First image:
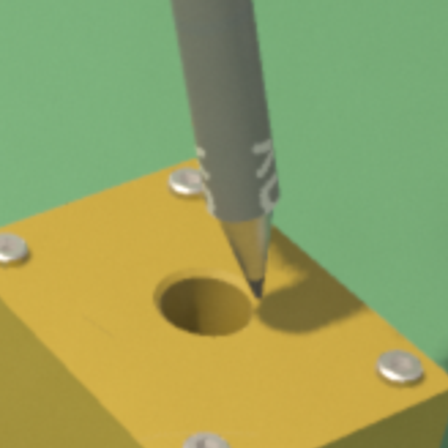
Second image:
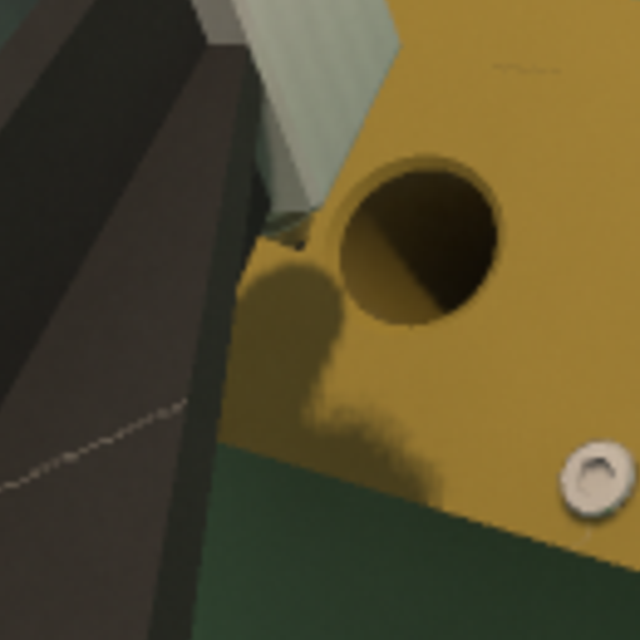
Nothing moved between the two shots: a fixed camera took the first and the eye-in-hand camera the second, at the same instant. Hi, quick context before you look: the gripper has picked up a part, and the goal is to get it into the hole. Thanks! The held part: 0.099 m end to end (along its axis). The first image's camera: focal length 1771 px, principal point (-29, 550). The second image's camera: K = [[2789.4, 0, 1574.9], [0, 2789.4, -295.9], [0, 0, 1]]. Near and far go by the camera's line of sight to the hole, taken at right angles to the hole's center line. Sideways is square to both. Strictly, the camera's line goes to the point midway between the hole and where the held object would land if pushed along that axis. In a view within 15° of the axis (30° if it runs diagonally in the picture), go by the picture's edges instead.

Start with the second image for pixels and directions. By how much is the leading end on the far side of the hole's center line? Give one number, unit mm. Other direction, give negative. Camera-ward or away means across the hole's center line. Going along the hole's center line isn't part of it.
6.4

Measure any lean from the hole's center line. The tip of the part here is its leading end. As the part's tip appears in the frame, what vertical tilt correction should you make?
Tip tilted up

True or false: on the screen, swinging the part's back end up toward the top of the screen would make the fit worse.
True

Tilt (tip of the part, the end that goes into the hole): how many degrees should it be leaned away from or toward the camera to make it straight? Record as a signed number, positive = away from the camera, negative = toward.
-8.6°

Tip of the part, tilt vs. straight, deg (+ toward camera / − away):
-8.6°
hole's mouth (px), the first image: (207, 301)
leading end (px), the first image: (258, 297)
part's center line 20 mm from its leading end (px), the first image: (238, 169)
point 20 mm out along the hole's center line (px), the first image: (228, 175)
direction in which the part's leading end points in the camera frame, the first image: [0.24, 0.68, 0.70]
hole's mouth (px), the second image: (413, 244)
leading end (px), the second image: (299, 245)
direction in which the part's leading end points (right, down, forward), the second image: [-0.22, 0.48, 0.85]
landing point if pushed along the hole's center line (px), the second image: (323, 253)
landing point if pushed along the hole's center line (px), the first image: (253, 323)
